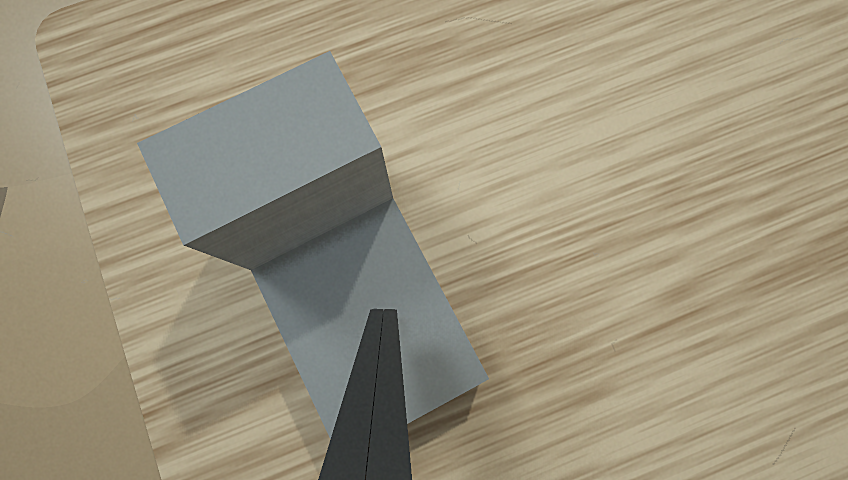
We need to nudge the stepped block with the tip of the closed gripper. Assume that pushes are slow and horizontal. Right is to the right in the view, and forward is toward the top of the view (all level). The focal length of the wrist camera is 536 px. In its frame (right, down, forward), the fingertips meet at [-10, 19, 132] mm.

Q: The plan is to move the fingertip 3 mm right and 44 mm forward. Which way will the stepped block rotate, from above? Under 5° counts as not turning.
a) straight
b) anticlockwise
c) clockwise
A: b

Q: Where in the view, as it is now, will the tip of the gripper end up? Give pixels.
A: [397, 148]

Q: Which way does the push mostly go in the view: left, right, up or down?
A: up

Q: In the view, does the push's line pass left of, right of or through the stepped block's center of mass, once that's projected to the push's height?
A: Right of it
